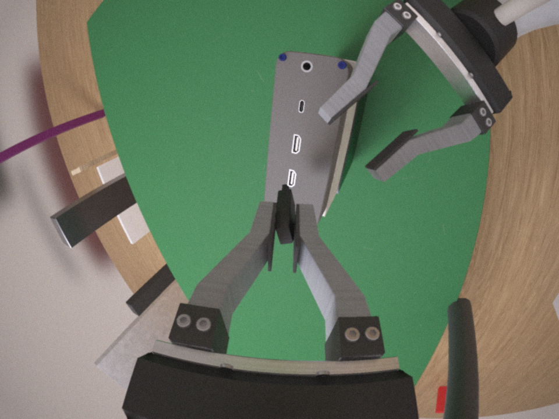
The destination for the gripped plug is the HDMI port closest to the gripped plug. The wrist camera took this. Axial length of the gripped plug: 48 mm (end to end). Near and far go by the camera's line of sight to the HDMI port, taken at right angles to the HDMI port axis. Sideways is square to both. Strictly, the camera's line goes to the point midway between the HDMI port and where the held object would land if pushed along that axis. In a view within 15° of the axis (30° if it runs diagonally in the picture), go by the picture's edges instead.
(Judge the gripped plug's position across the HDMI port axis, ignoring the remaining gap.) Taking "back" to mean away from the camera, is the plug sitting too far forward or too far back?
too far forward
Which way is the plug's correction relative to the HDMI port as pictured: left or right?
Left
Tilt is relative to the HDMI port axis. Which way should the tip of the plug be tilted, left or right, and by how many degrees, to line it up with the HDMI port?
Right, 19 degrees
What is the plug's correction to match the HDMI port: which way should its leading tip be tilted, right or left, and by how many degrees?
Right, 19 degrees
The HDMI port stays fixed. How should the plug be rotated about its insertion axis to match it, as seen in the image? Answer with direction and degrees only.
clockwise 18 degrees
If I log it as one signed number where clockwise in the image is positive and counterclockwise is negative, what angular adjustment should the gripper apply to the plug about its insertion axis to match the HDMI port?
18°
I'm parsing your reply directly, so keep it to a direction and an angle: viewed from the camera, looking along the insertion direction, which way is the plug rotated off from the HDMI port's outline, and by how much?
counterclockwise 18°
